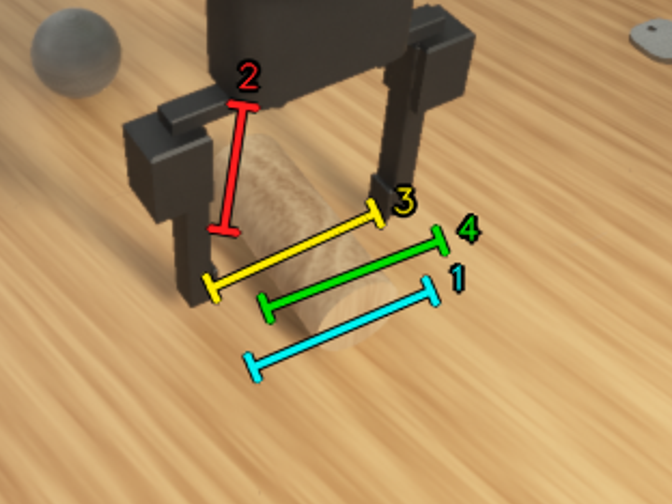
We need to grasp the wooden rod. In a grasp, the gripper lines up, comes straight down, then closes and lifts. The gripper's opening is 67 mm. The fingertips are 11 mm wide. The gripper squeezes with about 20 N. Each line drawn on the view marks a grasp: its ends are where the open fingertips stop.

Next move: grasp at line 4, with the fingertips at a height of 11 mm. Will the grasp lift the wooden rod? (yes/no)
yes
